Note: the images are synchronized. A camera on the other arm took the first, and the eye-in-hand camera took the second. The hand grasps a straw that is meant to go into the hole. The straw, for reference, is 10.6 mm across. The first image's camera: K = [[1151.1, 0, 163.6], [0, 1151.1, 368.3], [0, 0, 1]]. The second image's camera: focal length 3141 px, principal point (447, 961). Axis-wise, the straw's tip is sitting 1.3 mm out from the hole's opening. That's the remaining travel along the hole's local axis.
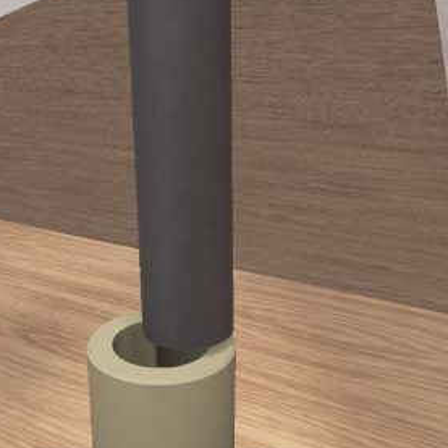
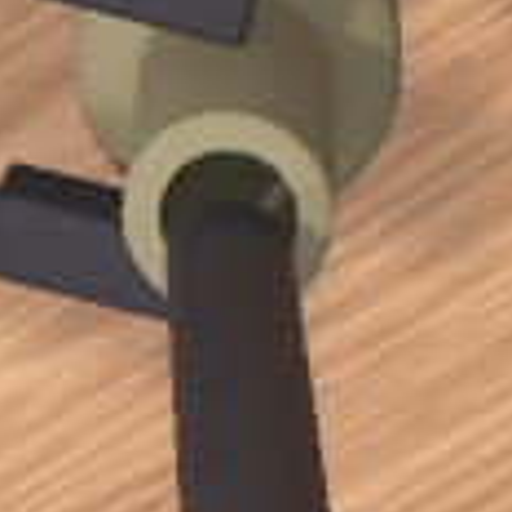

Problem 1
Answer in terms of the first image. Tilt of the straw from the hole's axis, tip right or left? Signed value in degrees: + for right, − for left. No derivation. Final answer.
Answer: 1
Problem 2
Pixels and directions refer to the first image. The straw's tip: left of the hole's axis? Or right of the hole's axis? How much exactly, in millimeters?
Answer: 3.2 mm right
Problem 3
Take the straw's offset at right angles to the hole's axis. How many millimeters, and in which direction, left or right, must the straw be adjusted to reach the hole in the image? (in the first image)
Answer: 3.2 mm, left
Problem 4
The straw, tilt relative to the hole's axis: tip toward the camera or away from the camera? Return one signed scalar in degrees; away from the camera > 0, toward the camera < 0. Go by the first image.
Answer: -3
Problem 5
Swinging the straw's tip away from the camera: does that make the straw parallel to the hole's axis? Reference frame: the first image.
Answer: Yes
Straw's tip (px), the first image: (188, 329)
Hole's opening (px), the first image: (161, 342)
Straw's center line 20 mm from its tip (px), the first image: (183, 163)
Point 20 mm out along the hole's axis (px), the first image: (157, 181)
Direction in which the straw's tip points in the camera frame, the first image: [0.04, 0.89, 0.46]
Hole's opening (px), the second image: (228, 218)
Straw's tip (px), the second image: (229, 262)
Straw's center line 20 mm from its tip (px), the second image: (239, 363)
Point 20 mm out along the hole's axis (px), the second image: (222, 317)
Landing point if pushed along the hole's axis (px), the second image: (230, 256)
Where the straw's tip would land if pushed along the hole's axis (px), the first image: (188, 339)
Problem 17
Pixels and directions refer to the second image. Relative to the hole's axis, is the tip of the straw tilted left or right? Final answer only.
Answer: Left
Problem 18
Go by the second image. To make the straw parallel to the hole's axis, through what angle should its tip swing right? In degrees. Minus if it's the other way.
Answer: 3
